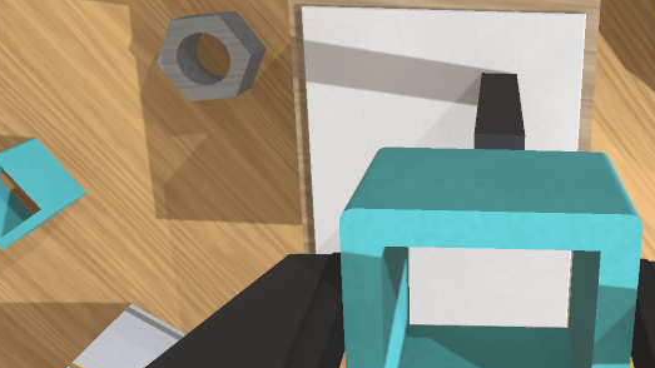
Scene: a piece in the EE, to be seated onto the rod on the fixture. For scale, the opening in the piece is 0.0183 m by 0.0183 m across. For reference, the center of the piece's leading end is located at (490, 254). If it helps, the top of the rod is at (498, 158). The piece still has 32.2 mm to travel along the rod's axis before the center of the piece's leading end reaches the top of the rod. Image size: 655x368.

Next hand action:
It's lined up and straight, so slide it straight on.
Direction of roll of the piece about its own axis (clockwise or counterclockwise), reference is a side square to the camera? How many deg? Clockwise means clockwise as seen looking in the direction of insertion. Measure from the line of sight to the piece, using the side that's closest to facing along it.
0°
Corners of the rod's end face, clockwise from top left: (474, 133), (525, 135), (523, 182), (473, 181)
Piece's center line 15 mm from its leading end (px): (489, 336)
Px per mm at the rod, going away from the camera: 5.9
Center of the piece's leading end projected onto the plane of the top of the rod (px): (493, 158)
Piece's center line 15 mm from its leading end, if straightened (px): (488, 335)
